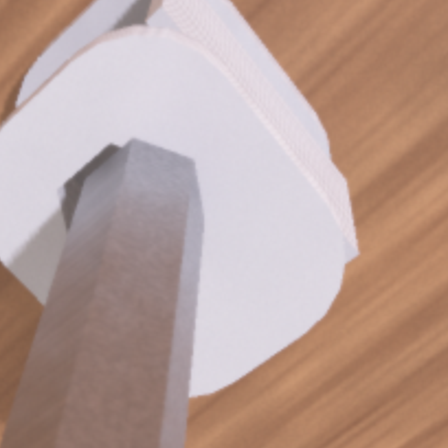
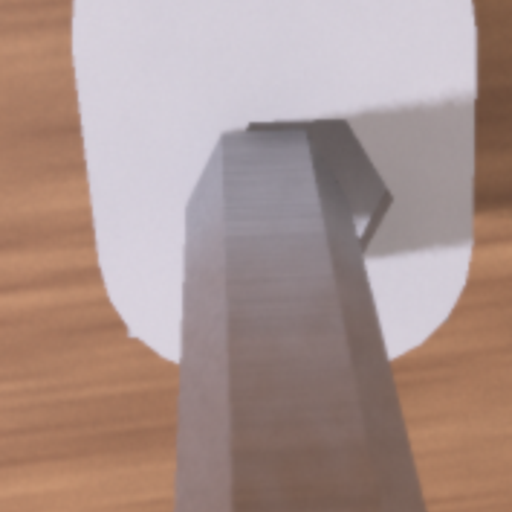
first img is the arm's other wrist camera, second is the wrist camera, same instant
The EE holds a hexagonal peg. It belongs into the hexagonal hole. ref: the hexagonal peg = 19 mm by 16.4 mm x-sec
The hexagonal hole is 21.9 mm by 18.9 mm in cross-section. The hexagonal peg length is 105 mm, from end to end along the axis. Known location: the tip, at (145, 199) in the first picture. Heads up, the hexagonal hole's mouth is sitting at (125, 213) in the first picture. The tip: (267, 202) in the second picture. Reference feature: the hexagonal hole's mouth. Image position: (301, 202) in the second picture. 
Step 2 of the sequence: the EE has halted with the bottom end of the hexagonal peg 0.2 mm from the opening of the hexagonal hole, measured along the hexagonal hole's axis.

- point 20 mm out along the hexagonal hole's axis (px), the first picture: (111, 270)
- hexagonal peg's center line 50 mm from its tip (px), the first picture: (112, 366)
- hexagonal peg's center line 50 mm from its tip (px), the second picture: (287, 385)
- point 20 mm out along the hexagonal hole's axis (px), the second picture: (311, 264)
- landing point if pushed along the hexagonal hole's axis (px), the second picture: (267, 201)
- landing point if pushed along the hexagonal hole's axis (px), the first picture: (145, 199)
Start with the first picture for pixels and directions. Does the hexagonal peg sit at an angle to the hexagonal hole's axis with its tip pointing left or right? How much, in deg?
0°
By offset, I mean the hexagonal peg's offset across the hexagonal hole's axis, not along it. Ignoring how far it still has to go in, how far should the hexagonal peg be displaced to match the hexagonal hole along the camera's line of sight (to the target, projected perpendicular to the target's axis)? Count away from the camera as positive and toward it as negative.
+2.9 mm
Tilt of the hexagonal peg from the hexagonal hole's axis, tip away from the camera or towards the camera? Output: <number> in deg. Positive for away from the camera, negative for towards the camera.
0
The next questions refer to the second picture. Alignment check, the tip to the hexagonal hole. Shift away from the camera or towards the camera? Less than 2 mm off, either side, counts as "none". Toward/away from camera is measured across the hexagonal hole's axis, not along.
none
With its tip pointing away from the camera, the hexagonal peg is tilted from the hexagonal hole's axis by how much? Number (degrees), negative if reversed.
0
